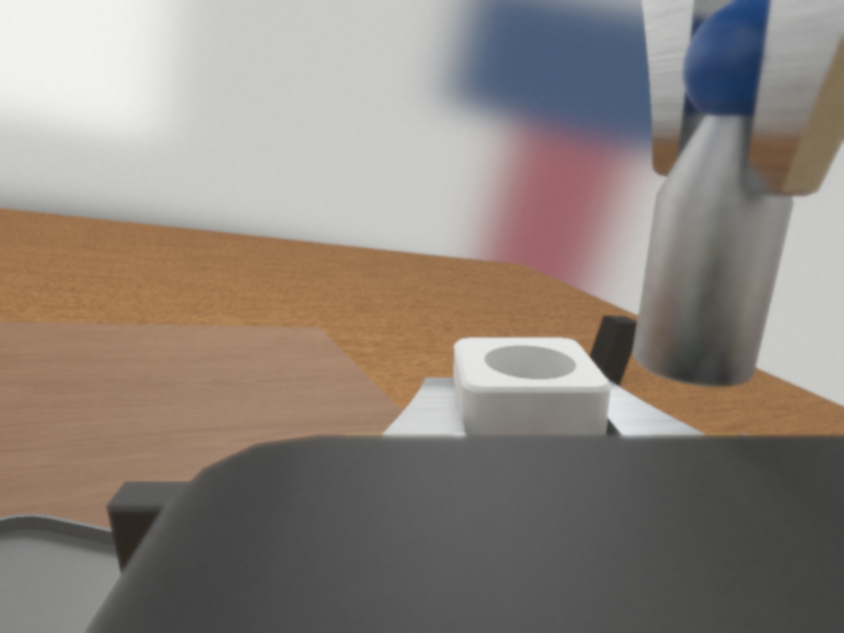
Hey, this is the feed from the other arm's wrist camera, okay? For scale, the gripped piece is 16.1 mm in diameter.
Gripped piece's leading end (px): (690, 364)
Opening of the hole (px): (529, 361)
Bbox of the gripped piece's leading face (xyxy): [635, 344, 749, 387]
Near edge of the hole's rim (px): (522, 378)
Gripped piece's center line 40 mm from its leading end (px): (746, 67)
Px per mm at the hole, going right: 5.2
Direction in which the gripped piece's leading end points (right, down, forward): [-0.01, 0.94, 0.34]
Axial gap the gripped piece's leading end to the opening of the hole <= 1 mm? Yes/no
No
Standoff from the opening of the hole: 10.4 mm
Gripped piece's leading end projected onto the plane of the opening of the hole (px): (680, 427)
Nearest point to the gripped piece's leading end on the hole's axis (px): (532, 310)
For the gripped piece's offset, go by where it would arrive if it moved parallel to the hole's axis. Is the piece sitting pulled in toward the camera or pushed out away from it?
Pulled in toward the camera, 19.0 mm.
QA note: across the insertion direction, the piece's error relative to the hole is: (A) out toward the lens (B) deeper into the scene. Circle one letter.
A
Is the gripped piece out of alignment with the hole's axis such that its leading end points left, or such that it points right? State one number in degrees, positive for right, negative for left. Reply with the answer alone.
-1.0
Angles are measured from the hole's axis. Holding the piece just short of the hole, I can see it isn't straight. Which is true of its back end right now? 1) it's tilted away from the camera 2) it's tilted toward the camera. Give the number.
2
